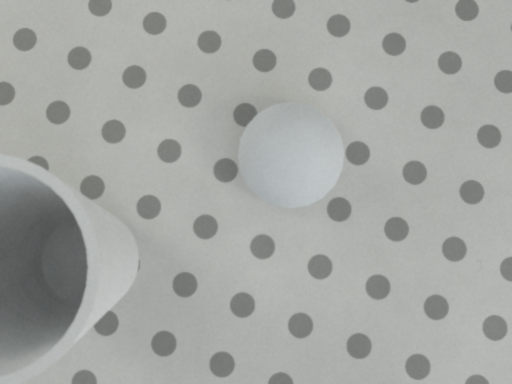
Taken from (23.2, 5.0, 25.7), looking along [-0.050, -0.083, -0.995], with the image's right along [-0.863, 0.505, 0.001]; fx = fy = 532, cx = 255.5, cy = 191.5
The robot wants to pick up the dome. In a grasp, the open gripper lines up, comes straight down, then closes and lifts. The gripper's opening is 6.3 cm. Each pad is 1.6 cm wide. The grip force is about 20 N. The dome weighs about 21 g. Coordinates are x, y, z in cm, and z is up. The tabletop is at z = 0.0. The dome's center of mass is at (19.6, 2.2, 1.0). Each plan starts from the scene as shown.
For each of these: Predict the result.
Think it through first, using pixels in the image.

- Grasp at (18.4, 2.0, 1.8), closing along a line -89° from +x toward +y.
Open fingertips: (277, 75) and (351, 191)
Their height above the table: 1.8 cm
Way in: clear.
The fingers overlap it by 0.7 cm from their tips.
They meet a corner or a slope.
That's too steep for friction to hold.
Answer: It slips out of the fingers as they lift.

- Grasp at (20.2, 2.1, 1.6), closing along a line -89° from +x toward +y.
Open fingertips: (244, 97) and (317, 212)
Their height above the table: 1.6 cm
Way in: clear.
The fingers overlap it by 1.0 cm from their tips.
They meet a corner or a slope.
That's too steep for friction to hold.
Answer: It slips out of the fingers as they lift.
